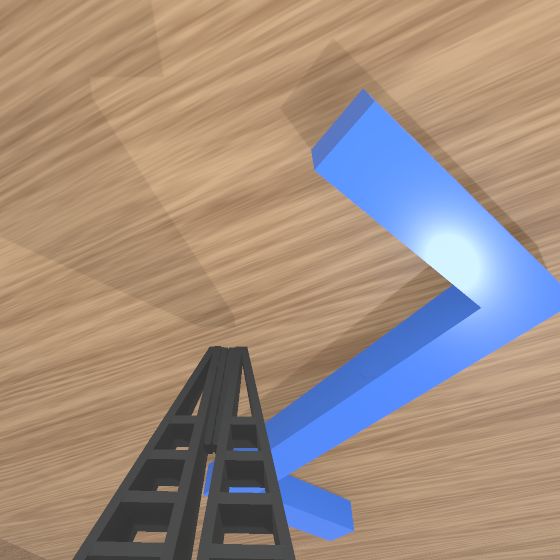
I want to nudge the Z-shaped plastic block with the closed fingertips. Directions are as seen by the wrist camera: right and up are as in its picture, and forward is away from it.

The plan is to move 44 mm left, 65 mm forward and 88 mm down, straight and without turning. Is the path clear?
Yes

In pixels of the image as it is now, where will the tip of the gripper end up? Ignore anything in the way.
(160, 500)
